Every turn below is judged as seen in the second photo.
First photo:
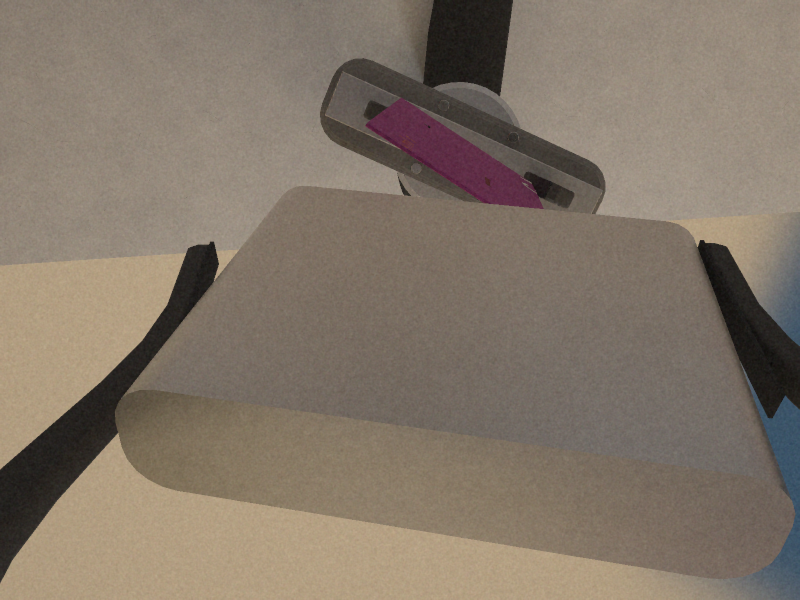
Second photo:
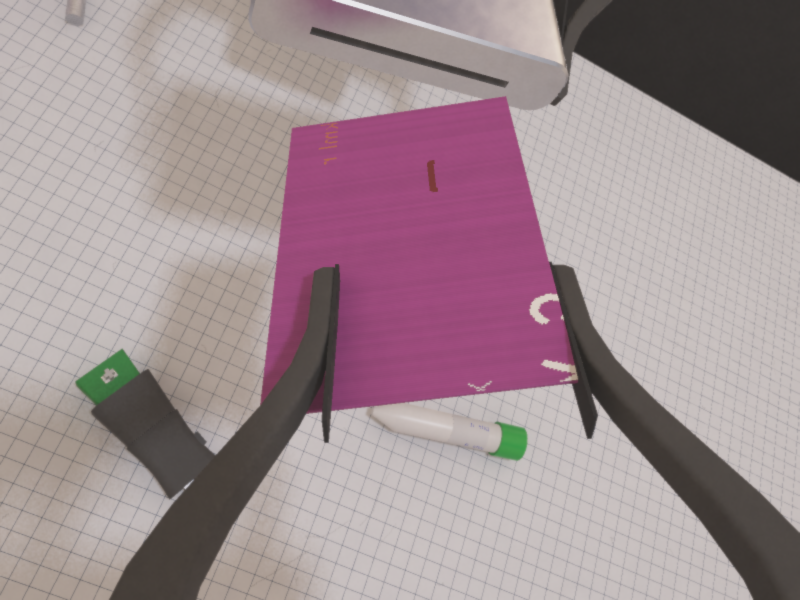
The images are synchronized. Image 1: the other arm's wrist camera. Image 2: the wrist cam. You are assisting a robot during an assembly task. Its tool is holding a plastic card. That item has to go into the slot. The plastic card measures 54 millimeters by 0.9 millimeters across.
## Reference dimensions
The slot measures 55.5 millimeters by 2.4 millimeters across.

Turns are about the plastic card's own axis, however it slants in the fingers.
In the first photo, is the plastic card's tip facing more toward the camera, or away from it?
toward
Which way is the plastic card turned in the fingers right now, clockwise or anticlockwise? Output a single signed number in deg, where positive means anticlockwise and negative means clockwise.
+8
